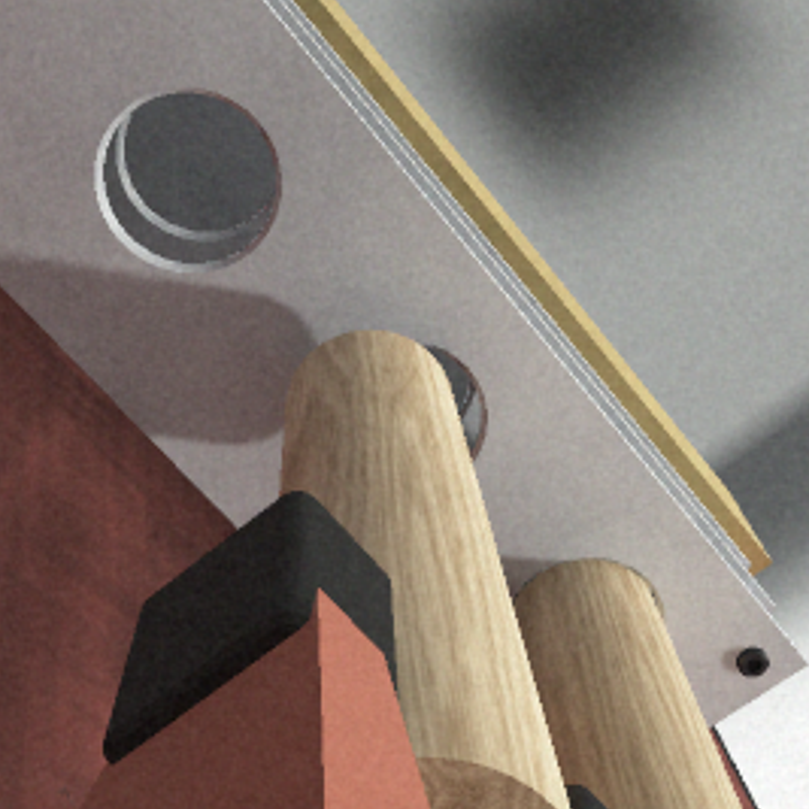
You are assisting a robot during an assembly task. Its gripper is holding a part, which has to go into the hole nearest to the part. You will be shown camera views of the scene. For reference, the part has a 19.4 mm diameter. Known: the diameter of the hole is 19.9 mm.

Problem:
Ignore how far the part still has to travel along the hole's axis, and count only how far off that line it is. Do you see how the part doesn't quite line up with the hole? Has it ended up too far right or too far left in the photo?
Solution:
It's ended up too far left.

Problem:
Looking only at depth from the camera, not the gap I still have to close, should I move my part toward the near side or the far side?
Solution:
Toward the far side.

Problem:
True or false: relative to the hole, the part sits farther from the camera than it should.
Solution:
False

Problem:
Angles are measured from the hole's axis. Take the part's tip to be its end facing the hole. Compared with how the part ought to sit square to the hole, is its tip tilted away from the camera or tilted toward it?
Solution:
Away from the camera

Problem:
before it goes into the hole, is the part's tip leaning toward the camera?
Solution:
no
